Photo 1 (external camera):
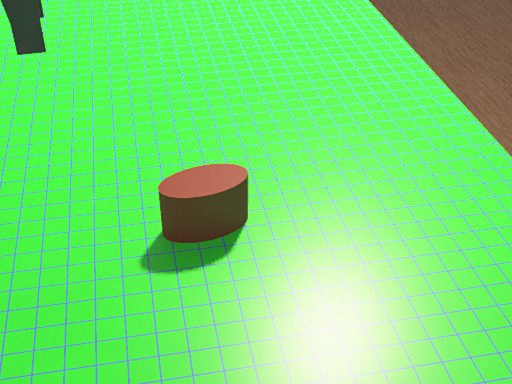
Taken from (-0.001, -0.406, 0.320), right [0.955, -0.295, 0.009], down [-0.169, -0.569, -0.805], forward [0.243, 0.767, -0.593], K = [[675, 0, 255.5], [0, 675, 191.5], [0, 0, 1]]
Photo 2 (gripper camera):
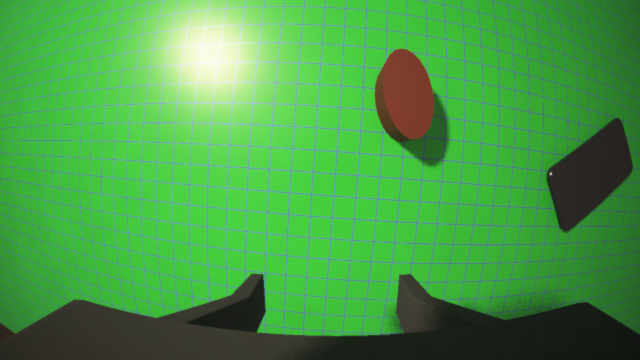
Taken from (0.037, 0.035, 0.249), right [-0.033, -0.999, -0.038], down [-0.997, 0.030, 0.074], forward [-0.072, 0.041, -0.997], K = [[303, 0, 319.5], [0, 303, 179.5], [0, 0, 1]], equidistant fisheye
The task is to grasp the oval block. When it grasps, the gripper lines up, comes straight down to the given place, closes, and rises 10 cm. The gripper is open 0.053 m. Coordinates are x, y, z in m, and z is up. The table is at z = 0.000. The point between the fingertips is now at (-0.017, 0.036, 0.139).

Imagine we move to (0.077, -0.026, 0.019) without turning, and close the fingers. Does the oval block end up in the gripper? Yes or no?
Yes
